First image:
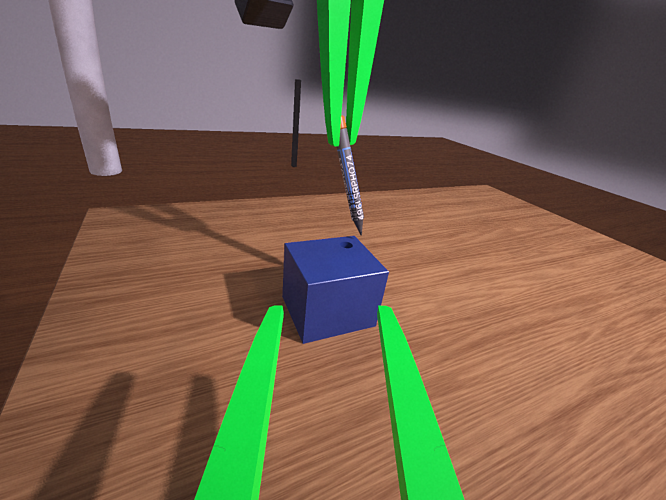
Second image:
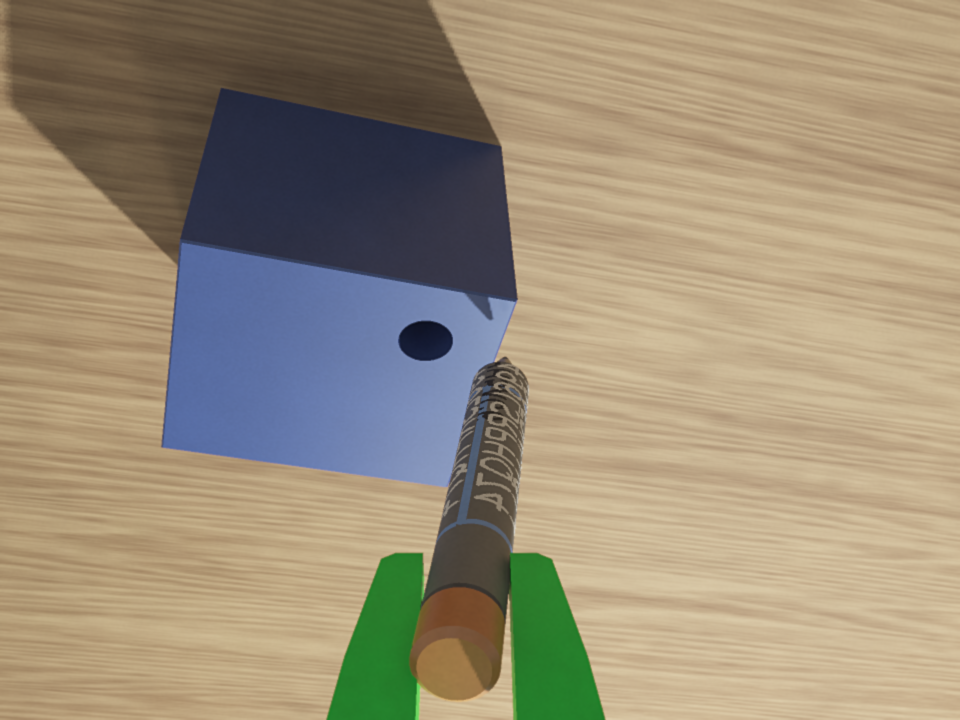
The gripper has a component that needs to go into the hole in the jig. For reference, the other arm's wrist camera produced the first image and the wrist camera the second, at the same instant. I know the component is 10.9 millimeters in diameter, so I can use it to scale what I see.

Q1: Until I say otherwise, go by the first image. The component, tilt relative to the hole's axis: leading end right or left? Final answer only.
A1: right
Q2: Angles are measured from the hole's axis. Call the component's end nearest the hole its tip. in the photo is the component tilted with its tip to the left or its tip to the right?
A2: right
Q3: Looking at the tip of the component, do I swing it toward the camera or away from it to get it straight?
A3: Away
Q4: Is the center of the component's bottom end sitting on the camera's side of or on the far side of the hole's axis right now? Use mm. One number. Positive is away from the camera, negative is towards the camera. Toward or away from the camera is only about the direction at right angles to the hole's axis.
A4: 11.3
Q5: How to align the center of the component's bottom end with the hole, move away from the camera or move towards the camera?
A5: towards
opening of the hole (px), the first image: [346, 244]
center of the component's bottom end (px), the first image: [361, 235]
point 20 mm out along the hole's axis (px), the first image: [349, 224]
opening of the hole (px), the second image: [425, 341]
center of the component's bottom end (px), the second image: [505, 358]
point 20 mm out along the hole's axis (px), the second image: [426, 410]
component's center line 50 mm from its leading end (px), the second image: [486, 474]
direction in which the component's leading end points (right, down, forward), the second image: [0.09, -0.37, 0.92]
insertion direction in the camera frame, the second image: [-0.04, -0.69, 0.72]
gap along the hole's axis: 5.7 mm
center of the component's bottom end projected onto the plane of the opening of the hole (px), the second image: [503, 340]
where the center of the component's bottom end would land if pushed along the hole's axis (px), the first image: [360, 241]
